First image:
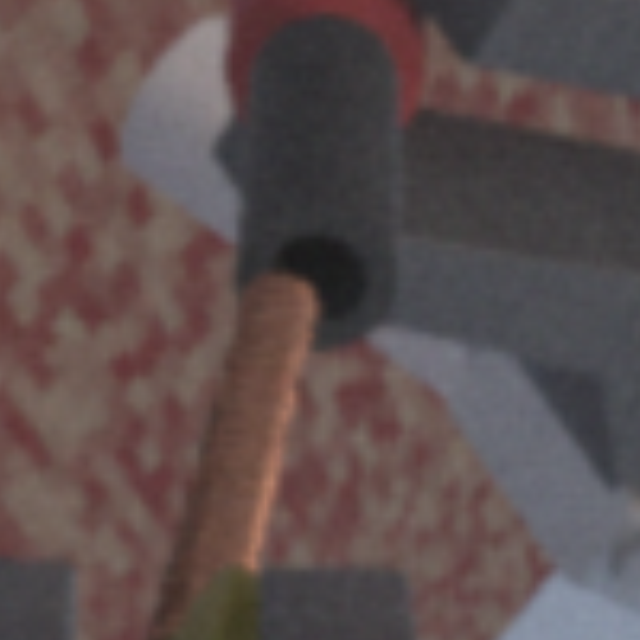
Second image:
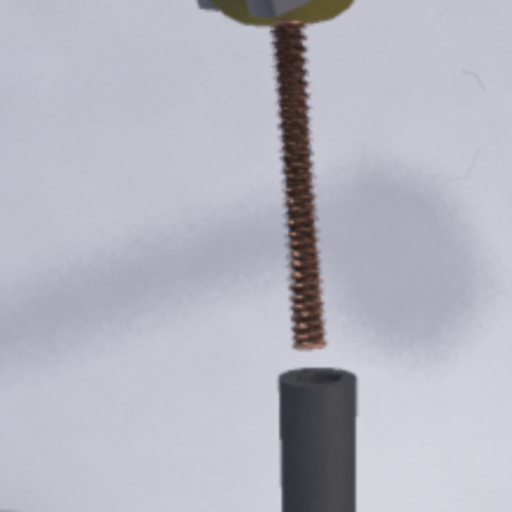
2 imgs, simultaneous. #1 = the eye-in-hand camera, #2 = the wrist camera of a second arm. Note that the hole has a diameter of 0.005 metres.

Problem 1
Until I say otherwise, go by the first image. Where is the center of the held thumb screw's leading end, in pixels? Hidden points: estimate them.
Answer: (279, 306)

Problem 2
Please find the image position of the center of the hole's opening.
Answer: (315, 279)

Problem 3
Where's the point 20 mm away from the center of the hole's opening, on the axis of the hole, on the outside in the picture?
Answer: (307, 488)

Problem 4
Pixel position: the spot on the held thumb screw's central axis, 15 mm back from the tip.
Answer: (237, 464)

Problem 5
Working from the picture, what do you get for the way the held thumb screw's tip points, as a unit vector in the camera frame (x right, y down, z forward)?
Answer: [0.16, -0.62, 0.77]

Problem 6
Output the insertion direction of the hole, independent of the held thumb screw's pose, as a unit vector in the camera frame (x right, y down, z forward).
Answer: [0.06, -0.61, 0.79]

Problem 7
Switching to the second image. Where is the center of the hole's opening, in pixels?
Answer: (317, 377)

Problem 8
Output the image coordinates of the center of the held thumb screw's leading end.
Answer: (309, 347)

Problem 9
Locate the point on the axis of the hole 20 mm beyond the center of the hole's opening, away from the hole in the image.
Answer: (315, 177)

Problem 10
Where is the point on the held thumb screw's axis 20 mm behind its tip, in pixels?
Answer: (296, 145)

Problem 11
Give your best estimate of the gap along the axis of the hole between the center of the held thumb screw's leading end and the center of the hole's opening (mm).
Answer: 2.8

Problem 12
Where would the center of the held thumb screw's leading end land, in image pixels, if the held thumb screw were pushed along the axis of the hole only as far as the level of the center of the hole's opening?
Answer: (310, 373)

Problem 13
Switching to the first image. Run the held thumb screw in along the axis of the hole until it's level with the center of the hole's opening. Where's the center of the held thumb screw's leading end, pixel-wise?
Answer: (280, 279)

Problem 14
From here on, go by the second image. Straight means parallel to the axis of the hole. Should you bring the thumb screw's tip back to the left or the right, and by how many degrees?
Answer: The left, 3.3°

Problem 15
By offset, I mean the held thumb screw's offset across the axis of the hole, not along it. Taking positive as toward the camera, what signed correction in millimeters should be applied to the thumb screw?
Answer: +1.6 mm

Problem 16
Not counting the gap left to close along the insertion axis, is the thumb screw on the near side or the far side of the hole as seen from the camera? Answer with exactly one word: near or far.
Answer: far

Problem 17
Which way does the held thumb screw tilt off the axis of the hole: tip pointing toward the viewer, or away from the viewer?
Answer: toward

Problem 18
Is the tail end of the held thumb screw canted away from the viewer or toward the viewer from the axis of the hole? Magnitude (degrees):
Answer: 4.9° away

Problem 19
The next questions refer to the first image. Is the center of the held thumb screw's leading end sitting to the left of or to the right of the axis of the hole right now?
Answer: left

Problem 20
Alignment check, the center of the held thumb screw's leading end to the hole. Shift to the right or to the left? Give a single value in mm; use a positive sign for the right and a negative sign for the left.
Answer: 1.8
